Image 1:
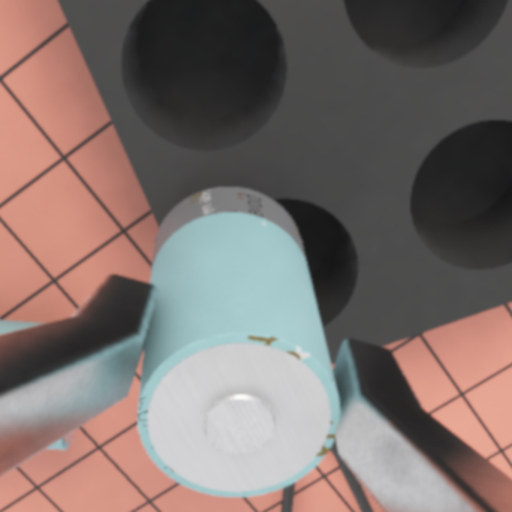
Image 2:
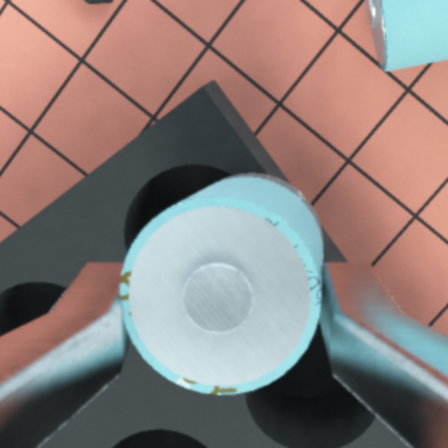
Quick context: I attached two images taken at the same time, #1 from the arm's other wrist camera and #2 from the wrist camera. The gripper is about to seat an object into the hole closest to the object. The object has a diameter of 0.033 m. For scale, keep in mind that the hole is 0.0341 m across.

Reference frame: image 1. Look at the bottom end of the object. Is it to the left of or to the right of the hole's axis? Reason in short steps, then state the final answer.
Tip at (228, 256), hole at (283, 271)
Gap along the axis ≈ 2.7 mm
Pushed straight in, it lands at (228, 251)
Its miss has a component of 53.9 px left
Scale that way ≈ 4.43 px/mm
Offset = 53.9 / 4.43 = 12.2 mm
=> left

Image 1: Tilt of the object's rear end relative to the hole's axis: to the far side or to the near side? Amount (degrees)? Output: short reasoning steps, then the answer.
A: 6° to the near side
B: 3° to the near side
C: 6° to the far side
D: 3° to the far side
If it were straight, the object would be seen about 20° from end-on
It's seen about 26° from end-on
Its rear end leans 26 - 20 = 6° to the far side, so its tip points to the near side
=> C

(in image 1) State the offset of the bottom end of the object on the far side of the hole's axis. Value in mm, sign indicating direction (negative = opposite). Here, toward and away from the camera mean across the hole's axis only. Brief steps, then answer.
Image 1: tip at (228, 256), hole at (283, 271)
Image 2: tip at (252, 244), hole at (195, 236)
Let g be the gap along the axis, d the offset away from image 1's camera, and s the offset to the right in image 1
s ≈ -12.2 mm
In image 1 it looks -5.2 mm out along the axis: 0.37 g + 0.93 d + 0.08 s = -5.2
In image 2 it looks -3.6 mm out along the axis: 0.24 g - 0.7 d + 0.67 s = -3.6
Solving: g = 2.7 mm, d = -5.6 mm
=> -5.6

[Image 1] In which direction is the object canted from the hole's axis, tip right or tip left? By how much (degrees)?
left, 1°
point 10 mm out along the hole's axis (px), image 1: (286, 287)
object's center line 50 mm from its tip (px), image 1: (236, 383)
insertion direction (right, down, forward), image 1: [-0.03, -0.42, 0.91]
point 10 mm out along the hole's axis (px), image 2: (191, 246)
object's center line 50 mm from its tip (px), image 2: (226, 284)
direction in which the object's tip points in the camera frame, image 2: [0.11, -0.18, 0.98]
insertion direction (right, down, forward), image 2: [0.05, -0.27, 0.96]
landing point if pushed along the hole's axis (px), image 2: (252, 241)
